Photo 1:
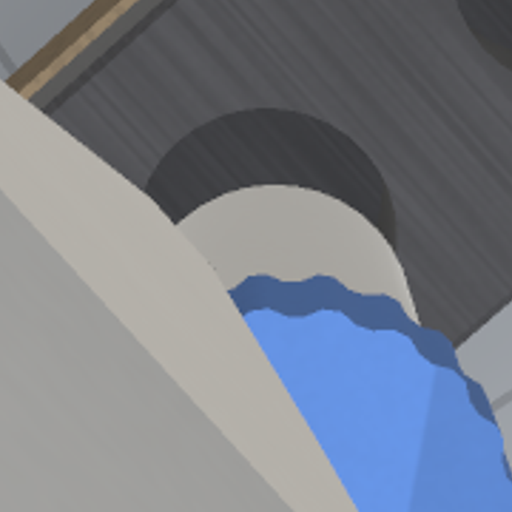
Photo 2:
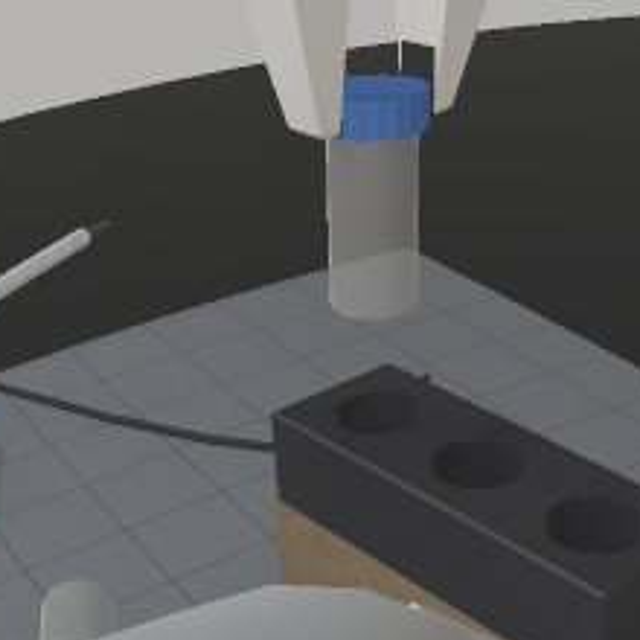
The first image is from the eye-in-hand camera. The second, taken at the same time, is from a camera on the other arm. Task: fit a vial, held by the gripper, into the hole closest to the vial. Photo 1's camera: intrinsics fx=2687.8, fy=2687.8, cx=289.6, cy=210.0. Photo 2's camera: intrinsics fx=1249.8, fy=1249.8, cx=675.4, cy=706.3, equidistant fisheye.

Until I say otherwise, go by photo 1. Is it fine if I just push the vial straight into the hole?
Yes. It's lined up and straight, so slide it straight in.
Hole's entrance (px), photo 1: [266, 238]
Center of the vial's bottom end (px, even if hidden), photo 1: [274, 317]
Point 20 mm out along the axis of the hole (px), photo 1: [268, 283]
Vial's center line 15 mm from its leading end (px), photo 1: [278, 362]
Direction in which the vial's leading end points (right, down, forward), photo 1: [-0.02, -0.19, 0.98]
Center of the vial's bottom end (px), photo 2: [374, 305]
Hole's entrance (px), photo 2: [378, 412]
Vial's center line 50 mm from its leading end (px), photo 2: [372, 115]
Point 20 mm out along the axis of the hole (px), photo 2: [376, 344]
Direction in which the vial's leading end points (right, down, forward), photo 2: [-0.10, 0.74, 0.66]
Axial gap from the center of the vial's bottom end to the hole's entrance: 31 mm
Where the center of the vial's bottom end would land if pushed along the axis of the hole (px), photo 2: [377, 412]
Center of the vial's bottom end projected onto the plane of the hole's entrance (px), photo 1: [269, 241]
